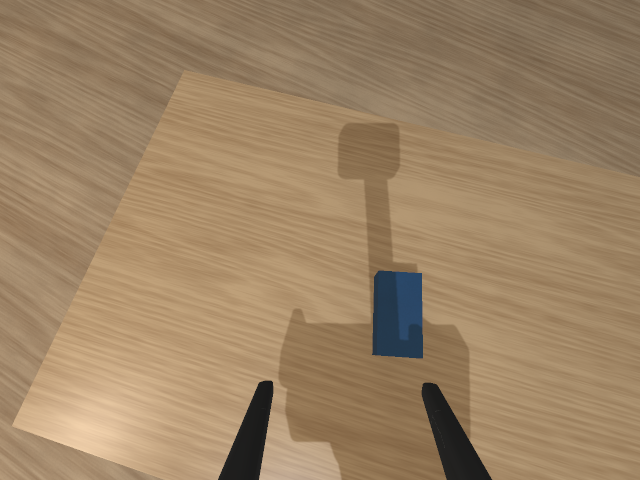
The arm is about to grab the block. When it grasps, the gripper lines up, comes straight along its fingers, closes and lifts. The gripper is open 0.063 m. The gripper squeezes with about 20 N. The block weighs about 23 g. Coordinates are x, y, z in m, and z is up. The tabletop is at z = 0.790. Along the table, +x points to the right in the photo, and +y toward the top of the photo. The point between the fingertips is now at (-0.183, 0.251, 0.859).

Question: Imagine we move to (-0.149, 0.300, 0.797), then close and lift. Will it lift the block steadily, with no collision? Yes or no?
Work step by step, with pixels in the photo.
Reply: Open fingertips: (342, 293) and (443, 294)
Their height above the table: 0.007 m
Way in: clear.
The fingers overlap it by 0.020 m from their tips.
Width at the pads: 0.026 m
Once gripped, the pads press on it head-on.
Weight: about 23 g
Center of mass: (396, 314)
The pads can hold that.
Answer: Yes
